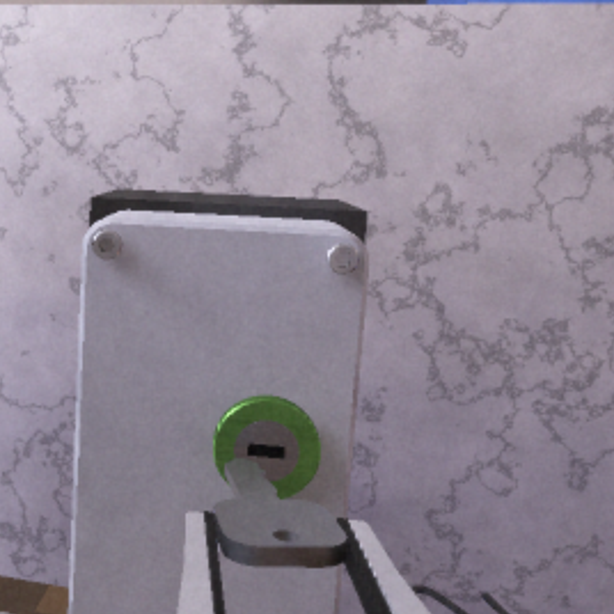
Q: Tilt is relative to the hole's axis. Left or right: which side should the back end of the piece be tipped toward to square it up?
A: Left
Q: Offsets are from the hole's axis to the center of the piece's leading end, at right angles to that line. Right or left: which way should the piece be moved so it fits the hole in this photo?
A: right
